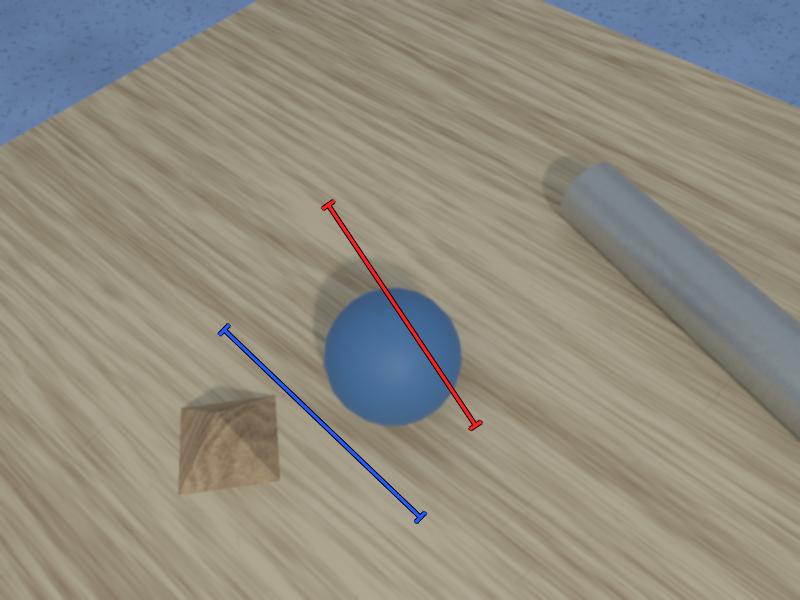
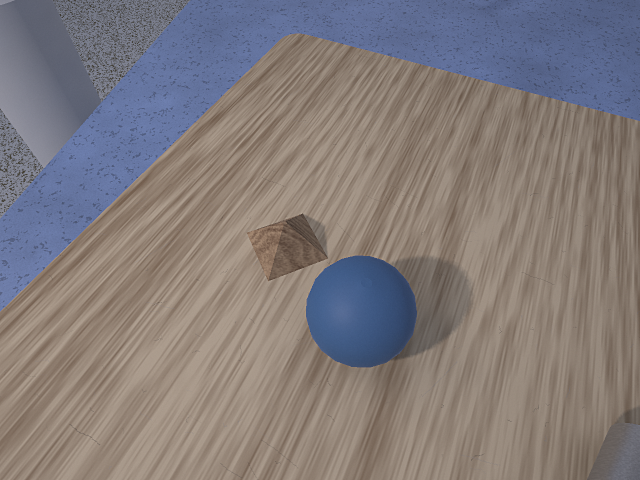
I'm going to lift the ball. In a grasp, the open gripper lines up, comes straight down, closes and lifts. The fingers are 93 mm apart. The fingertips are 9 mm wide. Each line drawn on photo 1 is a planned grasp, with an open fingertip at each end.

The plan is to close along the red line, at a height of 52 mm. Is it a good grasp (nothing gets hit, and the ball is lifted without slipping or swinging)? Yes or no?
No
